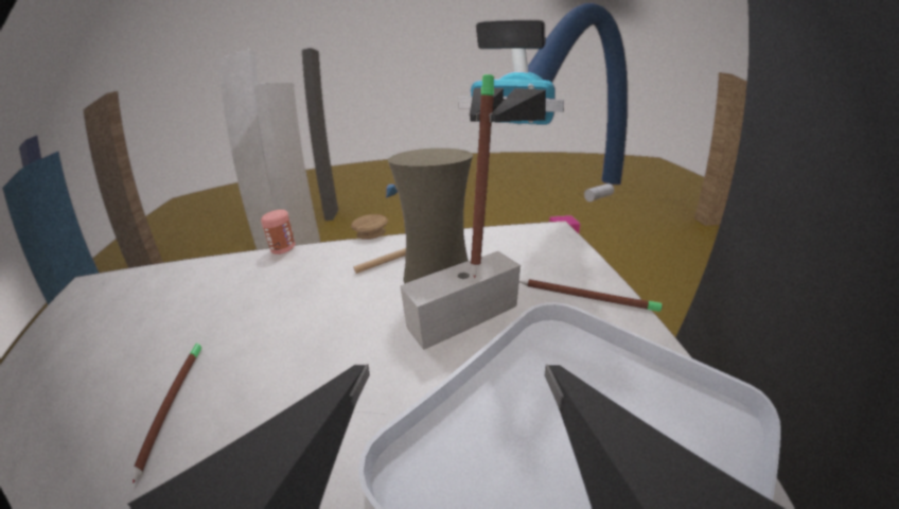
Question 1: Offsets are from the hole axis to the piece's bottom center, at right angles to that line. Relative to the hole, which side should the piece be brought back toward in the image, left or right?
Left
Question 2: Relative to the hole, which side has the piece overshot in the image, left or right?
Right
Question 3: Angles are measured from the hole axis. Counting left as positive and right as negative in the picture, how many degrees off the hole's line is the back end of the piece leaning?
-4.1°
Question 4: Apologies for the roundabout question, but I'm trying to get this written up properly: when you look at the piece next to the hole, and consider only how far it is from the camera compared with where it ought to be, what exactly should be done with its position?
Move it farther from the camera
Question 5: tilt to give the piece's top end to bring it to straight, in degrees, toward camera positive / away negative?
+8.0°
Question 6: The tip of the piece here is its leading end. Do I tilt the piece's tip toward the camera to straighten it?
No.
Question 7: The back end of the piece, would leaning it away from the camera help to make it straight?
No
